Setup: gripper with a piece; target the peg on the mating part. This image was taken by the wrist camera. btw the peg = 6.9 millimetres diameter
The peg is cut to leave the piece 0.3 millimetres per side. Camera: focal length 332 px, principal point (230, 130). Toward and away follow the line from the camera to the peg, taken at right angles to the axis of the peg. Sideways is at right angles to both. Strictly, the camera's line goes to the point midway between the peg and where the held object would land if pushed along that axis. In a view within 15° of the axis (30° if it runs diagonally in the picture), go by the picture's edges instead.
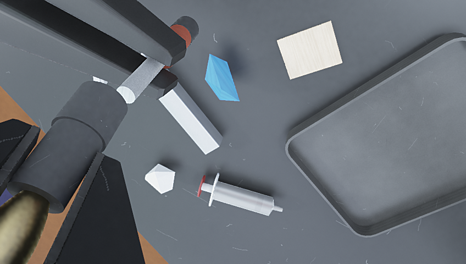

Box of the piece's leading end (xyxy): [79, 80, 128, 118]
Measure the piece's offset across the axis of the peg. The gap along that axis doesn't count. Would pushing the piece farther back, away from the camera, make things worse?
No
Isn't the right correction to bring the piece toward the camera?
No
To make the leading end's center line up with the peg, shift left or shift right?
Right
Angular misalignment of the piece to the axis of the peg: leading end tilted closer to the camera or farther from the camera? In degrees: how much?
Closer, 5°
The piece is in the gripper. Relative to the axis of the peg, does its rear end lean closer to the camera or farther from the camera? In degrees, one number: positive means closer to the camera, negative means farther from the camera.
-5
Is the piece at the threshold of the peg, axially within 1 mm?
No
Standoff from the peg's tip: 10.0 mm
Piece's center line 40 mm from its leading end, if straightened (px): (9, 195)
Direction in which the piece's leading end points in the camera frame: [0.21, -0.73, 0.65]
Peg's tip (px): (125, 95)
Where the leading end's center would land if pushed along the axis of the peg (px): (119, 84)
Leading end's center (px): (103, 100)
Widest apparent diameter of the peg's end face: 21 px
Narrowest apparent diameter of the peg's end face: 14 px
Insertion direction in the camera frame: [0.24, -0.60, 0.76]
